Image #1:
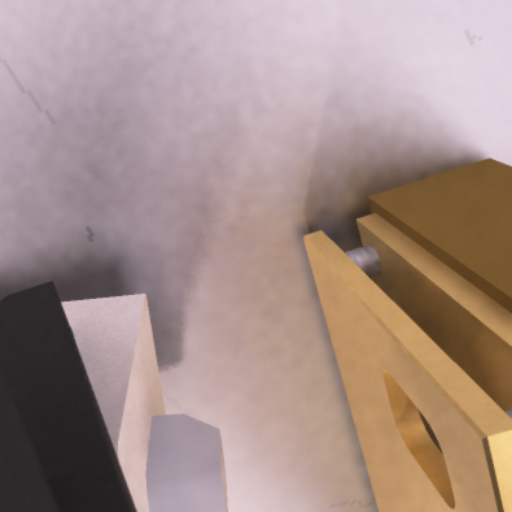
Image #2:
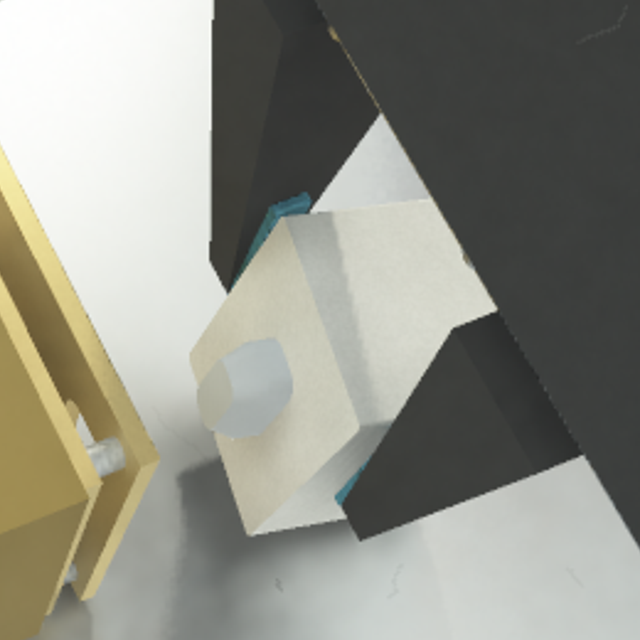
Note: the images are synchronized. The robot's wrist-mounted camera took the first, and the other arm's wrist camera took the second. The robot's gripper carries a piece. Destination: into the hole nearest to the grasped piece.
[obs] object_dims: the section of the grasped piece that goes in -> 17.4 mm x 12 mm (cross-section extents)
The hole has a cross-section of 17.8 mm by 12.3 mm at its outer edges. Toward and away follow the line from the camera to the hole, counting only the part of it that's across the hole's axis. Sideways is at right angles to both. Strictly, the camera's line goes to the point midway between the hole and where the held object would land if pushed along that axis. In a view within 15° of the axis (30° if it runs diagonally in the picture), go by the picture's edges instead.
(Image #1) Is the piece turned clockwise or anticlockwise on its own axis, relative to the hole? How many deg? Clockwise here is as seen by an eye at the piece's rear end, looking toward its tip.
0.7 degrees anticlockwise
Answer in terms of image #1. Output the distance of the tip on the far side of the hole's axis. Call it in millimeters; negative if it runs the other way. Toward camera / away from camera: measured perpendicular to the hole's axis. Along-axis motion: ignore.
6.8
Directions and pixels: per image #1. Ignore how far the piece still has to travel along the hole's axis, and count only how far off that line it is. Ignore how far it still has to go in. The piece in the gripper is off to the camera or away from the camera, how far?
Away from the camera, 6.8 mm.
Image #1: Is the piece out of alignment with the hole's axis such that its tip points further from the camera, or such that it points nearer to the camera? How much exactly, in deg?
1.0 degrees nearer
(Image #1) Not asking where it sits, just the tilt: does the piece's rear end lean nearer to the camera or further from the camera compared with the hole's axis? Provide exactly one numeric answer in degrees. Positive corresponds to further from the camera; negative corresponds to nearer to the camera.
1.0
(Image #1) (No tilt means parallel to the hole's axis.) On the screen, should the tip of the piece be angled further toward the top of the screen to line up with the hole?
Yes
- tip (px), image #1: (223, 473)
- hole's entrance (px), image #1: (416, 435)
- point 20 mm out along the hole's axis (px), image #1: (263, 479)
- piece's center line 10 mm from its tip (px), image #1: (152, 477)
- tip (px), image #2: (214, 395)
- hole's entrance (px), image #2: (96, 441)
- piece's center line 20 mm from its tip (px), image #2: (317, 379)
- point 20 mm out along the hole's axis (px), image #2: (205, 398)
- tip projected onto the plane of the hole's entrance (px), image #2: (83, 446)
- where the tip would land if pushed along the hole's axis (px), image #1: (399, 422)
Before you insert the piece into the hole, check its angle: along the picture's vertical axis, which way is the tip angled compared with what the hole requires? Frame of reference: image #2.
Up
